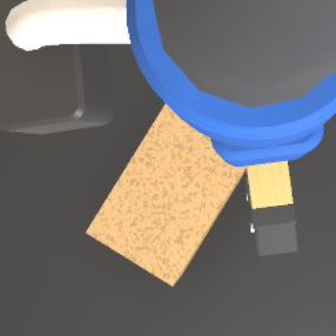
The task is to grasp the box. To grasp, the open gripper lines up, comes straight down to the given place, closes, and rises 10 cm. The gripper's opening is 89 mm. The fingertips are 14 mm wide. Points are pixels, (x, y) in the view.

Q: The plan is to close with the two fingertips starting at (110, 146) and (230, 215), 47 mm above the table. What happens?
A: It's held firmly, and lifts cleanly.
